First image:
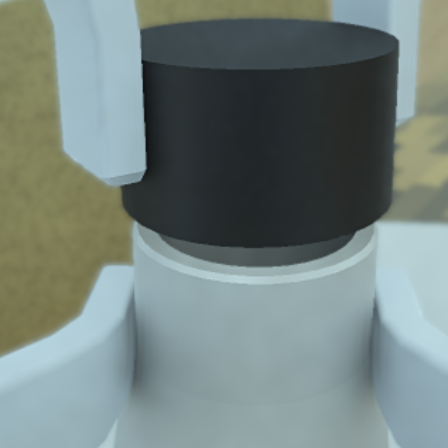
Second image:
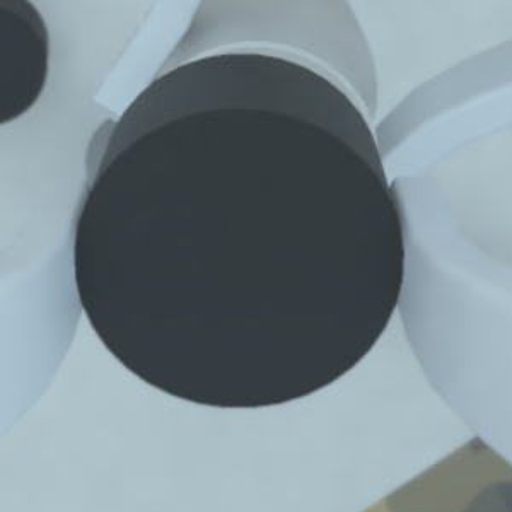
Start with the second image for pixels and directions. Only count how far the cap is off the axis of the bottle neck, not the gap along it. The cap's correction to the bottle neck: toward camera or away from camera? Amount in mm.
Toward camera, 2.5 mm.
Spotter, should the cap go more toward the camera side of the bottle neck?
Yes
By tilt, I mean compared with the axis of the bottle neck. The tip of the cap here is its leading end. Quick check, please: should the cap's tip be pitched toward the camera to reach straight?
No
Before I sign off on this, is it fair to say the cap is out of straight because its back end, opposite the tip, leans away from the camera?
Yes
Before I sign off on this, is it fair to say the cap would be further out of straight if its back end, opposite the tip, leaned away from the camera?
Yes
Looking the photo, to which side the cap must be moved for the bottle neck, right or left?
Right
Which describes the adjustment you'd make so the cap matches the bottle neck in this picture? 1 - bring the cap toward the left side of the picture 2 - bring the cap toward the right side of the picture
2
